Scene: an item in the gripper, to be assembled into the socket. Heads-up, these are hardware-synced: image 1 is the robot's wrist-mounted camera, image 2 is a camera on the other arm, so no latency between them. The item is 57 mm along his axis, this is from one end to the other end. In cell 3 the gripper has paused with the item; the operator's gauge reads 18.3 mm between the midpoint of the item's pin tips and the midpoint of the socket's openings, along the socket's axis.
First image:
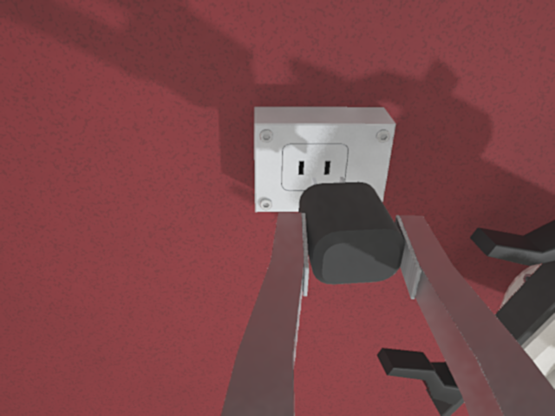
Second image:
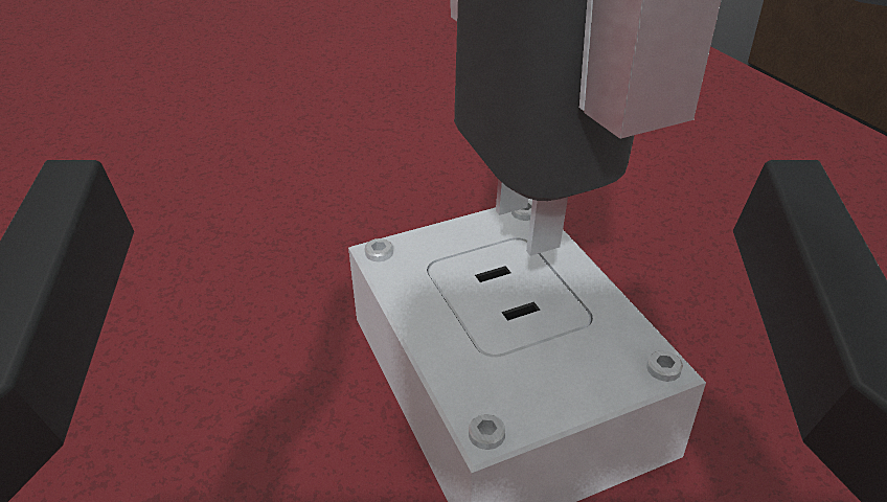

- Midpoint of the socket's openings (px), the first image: [314, 167]
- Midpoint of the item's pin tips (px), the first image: [326, 183]
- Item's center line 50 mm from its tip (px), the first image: [355, 250]
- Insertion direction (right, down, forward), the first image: [-0.04, -0.53, 0.85]
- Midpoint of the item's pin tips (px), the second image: [526, 230]
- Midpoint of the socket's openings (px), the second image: [506, 292]
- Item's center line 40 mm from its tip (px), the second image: [550, 35]
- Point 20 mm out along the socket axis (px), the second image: [510, 214]
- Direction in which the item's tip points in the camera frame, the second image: [-0.02, 0.74, 0.67]
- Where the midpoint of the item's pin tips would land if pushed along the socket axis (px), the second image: [521, 300]
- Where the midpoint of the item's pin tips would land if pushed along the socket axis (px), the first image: [321, 164]
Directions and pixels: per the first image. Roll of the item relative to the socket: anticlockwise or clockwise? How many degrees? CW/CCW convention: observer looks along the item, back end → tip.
0°
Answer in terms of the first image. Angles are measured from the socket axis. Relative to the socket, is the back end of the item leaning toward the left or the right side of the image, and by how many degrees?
Toward the right side, 4 degrees
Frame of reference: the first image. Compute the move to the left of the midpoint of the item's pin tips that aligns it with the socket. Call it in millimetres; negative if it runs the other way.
4
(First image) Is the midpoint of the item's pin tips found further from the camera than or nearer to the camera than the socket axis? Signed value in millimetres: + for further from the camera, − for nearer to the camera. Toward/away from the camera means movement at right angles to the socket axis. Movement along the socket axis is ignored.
-1
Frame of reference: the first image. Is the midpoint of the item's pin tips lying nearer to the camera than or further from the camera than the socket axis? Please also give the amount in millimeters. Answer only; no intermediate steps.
Nearer, 1 mm
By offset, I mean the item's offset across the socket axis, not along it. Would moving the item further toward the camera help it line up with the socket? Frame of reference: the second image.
No
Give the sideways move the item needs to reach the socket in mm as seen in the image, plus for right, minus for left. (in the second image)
-3 mm
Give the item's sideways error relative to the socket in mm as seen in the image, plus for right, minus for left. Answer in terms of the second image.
+3 mm
